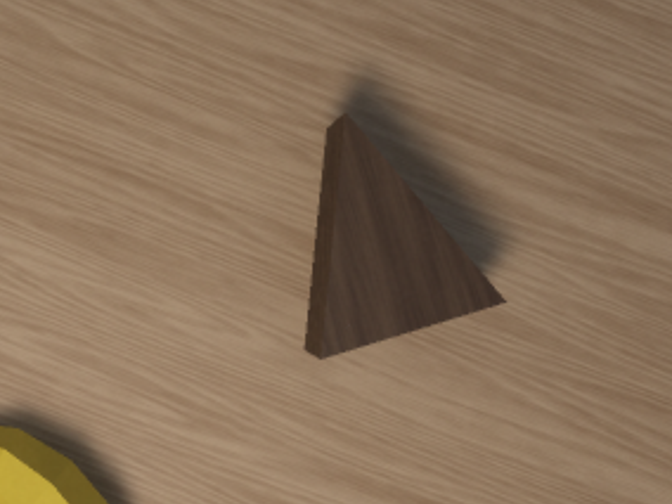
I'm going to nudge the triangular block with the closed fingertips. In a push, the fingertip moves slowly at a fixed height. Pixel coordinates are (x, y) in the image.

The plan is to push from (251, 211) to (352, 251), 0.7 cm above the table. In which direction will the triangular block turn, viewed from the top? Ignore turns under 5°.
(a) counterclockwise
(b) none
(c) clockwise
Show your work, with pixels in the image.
In the image, it goes mostly right.
The center of mass is at (378, 258). Projected to the push's height, it's at (371, 258).
The push's line passes through the center of mass.
Pushing right, through the center of mass, slides it with almost no turn.
Answer: b
